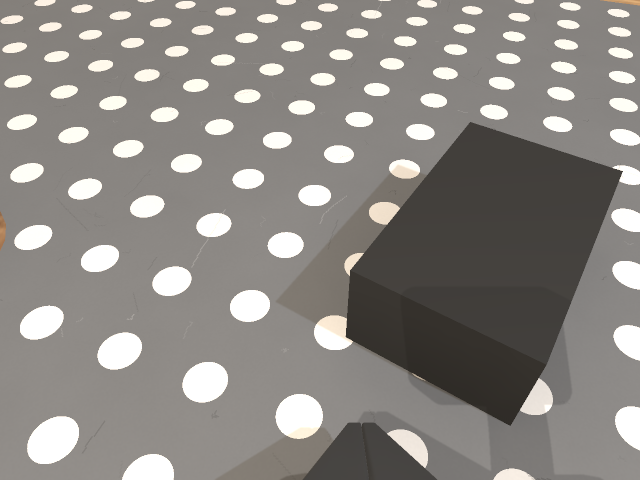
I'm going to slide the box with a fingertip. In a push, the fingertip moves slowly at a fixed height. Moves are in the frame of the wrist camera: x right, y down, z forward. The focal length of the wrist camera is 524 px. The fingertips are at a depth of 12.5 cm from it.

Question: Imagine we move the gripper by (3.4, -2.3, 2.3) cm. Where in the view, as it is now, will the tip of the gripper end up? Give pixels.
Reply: (474, 332)

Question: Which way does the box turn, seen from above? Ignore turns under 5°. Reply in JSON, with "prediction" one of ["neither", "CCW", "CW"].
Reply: {"prediction": "CCW"}

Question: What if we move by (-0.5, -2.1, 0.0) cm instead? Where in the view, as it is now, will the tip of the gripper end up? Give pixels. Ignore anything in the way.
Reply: (338, 357)

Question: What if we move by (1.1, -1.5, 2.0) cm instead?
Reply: (394, 364)
